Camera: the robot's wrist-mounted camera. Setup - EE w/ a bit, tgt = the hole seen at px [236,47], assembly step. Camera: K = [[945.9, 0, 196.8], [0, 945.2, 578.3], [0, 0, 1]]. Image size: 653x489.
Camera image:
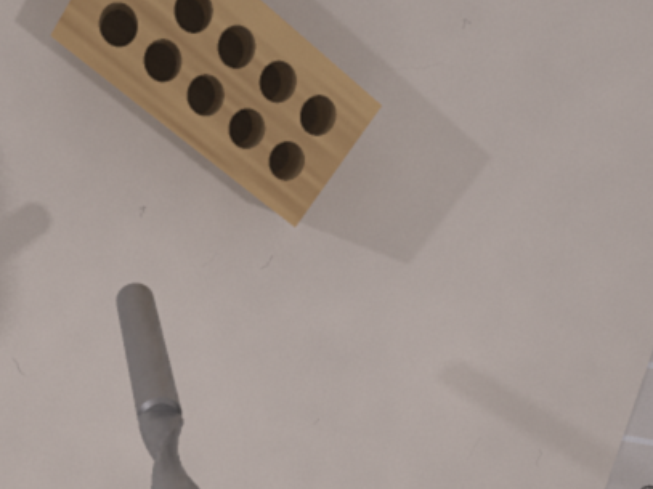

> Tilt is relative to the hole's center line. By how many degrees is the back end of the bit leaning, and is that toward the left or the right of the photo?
5°, toward the right.
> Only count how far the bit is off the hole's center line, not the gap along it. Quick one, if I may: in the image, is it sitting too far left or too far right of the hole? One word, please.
left
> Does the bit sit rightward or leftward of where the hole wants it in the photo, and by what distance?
Leftward, 23.7 mm
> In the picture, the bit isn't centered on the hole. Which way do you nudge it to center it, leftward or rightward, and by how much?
Rightward, 23.7 mm
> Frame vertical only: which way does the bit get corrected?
Toward the top
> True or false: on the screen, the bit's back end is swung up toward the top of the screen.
False
